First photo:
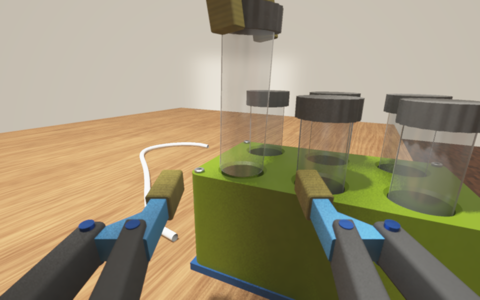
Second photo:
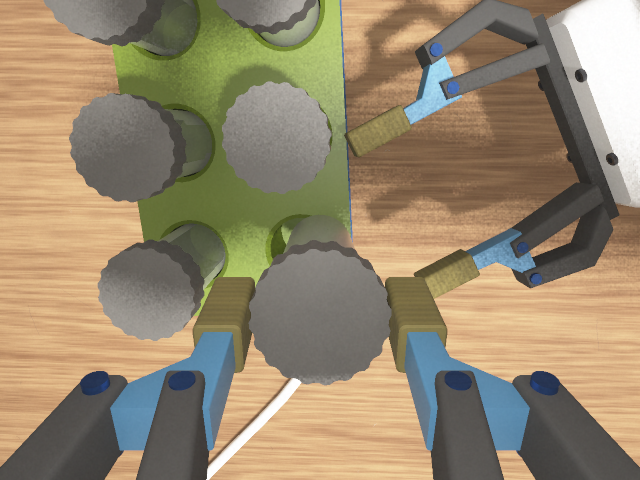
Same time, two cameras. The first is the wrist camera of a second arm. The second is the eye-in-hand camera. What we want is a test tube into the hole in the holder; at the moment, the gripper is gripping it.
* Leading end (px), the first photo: (241, 168)
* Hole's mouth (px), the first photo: (242, 169)
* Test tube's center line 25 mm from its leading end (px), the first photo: (243, 130)
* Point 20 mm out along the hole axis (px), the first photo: (243, 140)
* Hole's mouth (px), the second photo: (301, 250)
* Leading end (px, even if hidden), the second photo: (320, 245)
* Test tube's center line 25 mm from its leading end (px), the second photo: (320, 258)
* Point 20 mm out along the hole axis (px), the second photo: (297, 263)
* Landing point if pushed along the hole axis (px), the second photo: (320, 243)
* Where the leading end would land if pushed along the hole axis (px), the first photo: (241, 174)
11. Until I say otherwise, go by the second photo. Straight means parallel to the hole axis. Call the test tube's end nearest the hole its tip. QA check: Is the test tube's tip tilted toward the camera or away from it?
The tip is tilted 4.2° away from the camera.
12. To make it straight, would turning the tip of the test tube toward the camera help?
Yes
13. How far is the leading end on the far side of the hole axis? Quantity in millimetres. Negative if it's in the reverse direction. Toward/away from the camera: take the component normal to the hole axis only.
-5.3
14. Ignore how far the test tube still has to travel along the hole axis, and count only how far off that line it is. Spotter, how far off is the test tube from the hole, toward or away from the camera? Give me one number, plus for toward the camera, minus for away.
+5.3 mm
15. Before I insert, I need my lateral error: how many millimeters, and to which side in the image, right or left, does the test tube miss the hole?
7.1 mm, right
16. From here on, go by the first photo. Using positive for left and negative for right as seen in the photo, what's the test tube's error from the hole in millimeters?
+0.8 mm
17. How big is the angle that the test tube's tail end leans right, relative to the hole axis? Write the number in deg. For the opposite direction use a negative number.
1.8
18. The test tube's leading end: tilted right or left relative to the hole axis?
Left
